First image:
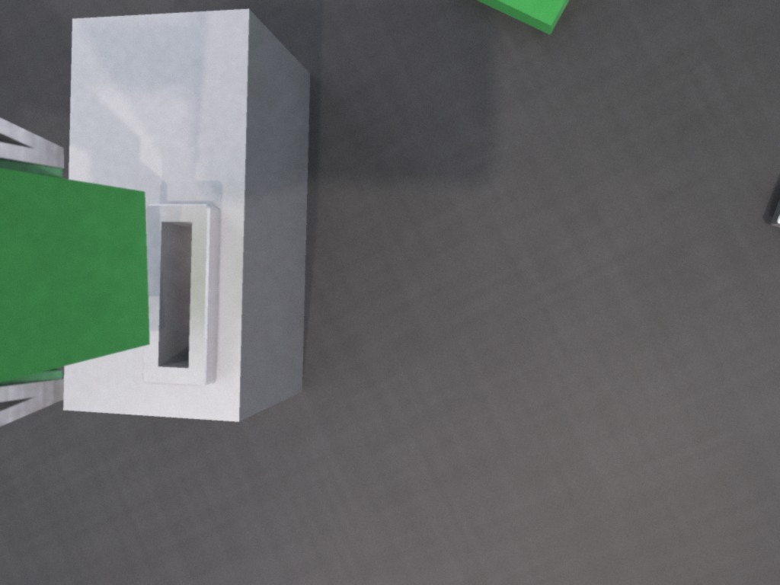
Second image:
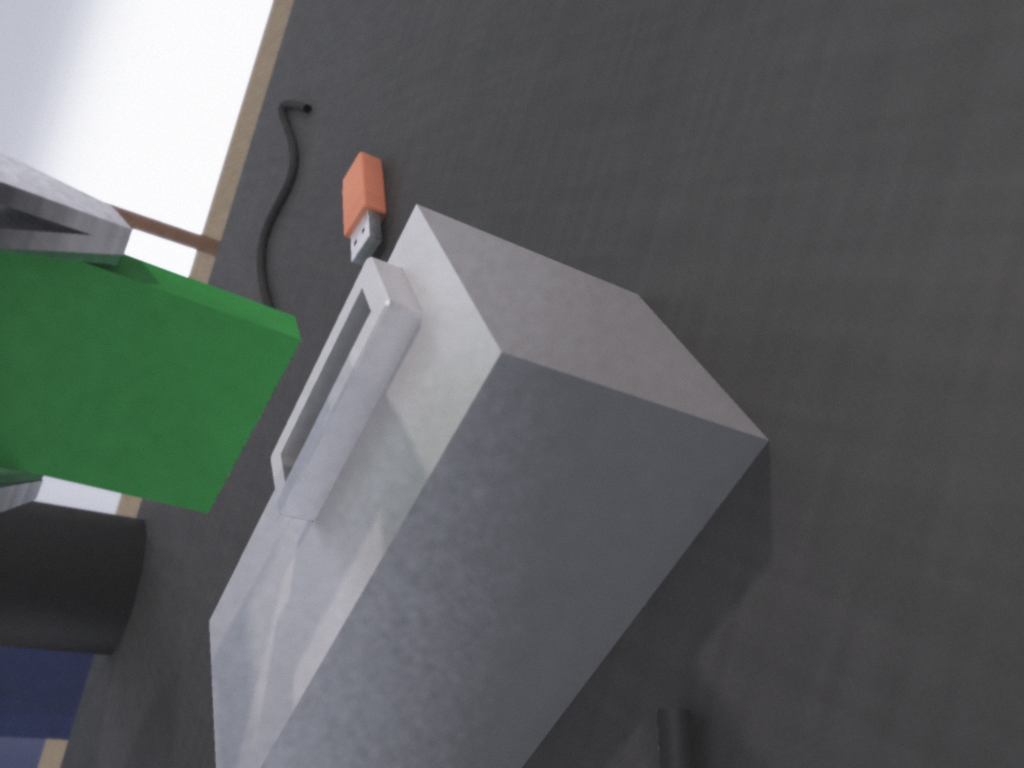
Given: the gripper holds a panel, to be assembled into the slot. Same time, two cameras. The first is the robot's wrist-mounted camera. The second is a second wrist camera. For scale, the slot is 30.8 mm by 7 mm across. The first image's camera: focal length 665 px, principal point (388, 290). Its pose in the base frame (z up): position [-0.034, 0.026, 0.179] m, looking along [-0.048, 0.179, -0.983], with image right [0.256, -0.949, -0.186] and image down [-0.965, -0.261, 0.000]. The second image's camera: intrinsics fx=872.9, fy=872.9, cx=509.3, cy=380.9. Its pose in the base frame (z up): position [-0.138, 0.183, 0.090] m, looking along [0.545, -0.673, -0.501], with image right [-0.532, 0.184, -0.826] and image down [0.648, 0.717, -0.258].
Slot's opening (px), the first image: (175, 294)
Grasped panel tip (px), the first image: (133, 268)
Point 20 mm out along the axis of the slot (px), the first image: (119, 295)
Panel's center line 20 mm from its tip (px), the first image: (66, 271)
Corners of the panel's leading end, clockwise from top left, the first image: (115, 192), (145, 191), (150, 344), (121, 343)
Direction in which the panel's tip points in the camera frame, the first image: [0.19, -0.06, 0.98]
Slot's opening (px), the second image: (322, 387)
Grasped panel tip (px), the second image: (251, 417)
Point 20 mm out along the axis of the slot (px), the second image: (183, 349)
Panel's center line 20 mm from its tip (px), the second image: (101, 372)
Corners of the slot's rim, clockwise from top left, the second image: (362, 287), (371, 311), (285, 482), (280, 453)
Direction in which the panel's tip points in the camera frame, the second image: [0.80, 0.30, 0.52]
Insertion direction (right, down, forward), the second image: [0.83, 0.26, 0.50]
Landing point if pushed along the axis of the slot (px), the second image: (312, 431)
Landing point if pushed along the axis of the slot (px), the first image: (157, 269)
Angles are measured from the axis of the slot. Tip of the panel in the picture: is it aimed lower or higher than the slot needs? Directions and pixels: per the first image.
higher
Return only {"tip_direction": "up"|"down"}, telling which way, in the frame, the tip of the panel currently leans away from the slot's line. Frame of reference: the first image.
{"tip_direction": "up"}
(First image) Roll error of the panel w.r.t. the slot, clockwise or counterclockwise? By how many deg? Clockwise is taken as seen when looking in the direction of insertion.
Counterclockwise, 1°
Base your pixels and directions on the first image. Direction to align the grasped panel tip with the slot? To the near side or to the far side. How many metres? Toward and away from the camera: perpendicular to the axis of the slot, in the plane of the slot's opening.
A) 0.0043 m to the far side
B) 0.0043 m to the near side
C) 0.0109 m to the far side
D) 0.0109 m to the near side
B
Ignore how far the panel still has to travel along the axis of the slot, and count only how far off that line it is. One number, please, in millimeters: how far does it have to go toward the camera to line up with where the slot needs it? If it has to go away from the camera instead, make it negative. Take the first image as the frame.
+4.3 mm
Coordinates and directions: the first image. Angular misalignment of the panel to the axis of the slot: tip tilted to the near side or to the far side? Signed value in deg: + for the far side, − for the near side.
0
